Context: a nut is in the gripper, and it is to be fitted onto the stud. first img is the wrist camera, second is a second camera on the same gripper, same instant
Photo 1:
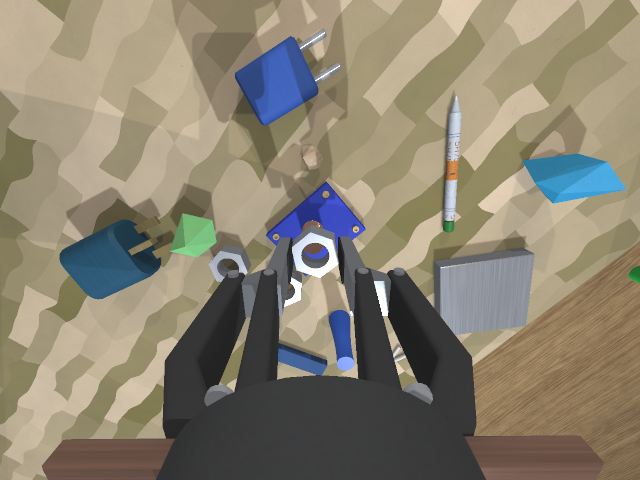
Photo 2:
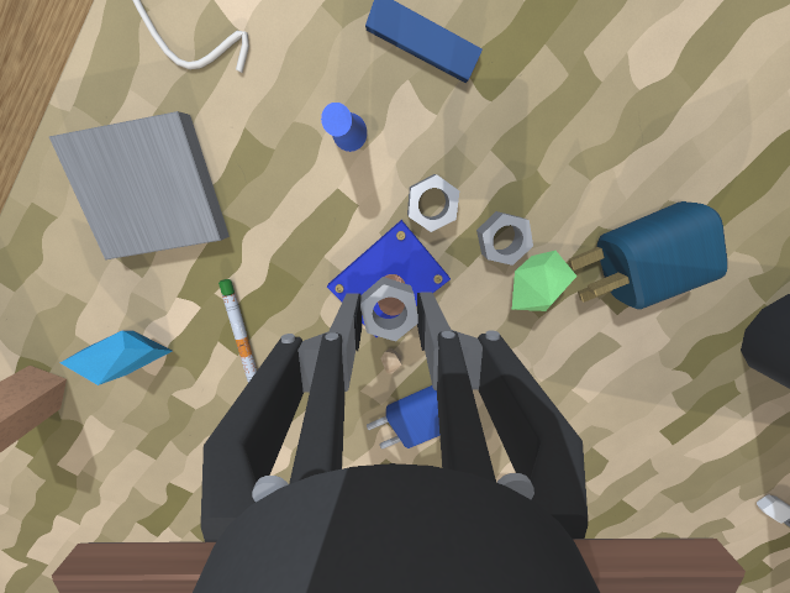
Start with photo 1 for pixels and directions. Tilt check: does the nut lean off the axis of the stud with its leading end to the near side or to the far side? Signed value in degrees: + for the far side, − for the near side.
-1
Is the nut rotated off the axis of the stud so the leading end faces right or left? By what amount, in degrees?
2° right
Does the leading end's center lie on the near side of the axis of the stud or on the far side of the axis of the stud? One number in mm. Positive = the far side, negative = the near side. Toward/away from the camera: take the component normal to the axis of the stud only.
0.8
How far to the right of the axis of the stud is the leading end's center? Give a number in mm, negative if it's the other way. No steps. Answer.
2.2
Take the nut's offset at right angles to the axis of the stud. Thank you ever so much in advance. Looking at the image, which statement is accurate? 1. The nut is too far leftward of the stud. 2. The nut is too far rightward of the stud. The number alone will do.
2
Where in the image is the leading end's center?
[316, 246]
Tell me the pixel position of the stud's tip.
[312, 243]
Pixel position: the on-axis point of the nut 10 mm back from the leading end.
[315, 253]
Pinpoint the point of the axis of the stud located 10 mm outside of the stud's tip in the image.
[312, 249]
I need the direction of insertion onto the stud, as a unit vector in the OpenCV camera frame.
[0.01, -0.35, 0.94]
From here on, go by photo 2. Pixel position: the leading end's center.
[388, 303]
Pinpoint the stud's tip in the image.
[392, 302]
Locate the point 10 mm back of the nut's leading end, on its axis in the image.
[389, 310]
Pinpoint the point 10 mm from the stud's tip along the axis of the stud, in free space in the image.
[393, 309]
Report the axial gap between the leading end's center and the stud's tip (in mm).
4.2
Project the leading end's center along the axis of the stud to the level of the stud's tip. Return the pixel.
[388, 300]
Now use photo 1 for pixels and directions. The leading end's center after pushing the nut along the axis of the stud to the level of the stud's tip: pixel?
[316, 244]
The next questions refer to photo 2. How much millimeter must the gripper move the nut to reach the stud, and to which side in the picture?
2.2 mm to the right
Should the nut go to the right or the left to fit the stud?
It should go to the right.
